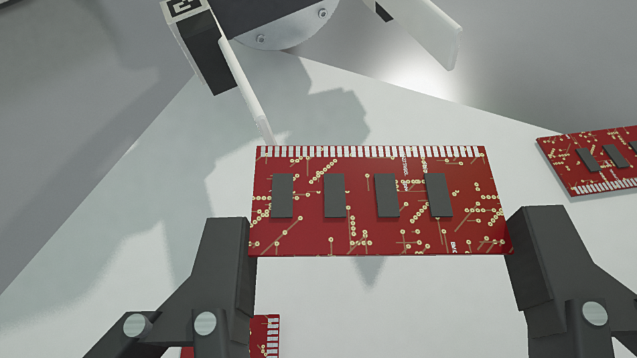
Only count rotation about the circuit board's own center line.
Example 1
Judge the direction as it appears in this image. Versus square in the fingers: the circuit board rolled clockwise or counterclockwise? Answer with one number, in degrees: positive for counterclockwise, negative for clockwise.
-5
